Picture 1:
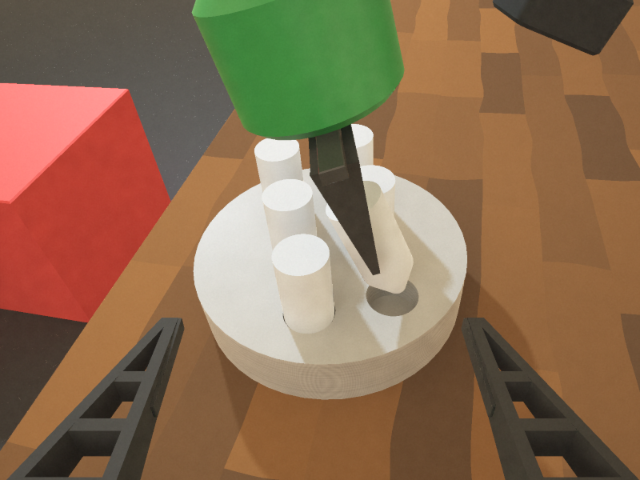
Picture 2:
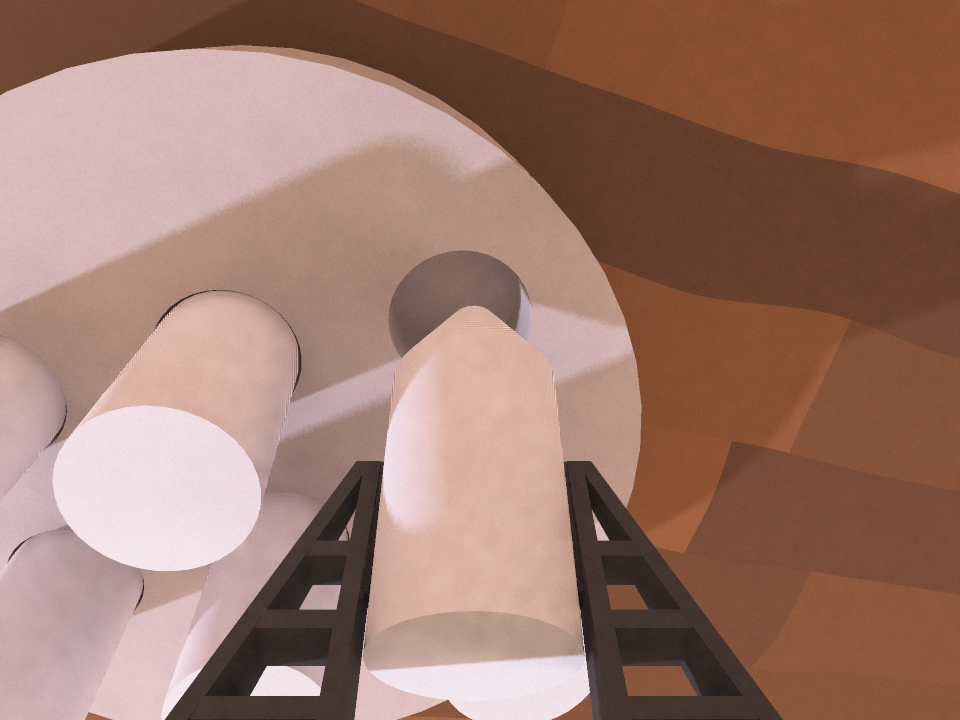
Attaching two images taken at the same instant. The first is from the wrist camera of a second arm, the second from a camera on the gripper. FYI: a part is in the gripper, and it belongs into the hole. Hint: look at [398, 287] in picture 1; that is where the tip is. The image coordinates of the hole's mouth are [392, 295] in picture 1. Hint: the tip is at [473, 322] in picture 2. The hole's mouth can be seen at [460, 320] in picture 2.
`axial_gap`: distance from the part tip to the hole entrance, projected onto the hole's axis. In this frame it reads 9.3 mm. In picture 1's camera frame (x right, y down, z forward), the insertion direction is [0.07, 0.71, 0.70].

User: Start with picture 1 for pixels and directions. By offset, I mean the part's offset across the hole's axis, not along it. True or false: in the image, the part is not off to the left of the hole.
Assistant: True
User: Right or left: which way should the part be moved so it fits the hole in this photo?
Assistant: left
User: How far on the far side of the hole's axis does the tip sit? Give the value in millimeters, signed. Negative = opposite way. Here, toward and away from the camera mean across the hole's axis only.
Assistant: -1.4
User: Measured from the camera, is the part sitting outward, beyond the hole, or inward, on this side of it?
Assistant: Inward
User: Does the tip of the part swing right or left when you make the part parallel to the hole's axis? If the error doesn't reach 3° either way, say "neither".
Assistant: left
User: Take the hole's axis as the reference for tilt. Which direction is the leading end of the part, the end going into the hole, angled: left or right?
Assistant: right
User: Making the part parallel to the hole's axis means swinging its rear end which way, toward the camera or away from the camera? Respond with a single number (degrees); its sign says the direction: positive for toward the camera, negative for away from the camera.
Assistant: 1.5
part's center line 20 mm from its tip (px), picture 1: [387, 266]
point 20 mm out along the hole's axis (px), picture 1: [393, 274]
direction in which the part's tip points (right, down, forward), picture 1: [0.42, 0.70, 0.58]
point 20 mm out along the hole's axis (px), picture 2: [469, 356]
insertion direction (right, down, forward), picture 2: [-0.10, -0.41, 0.91]
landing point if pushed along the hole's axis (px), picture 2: [469, 307]
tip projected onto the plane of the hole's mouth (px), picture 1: [397, 297]
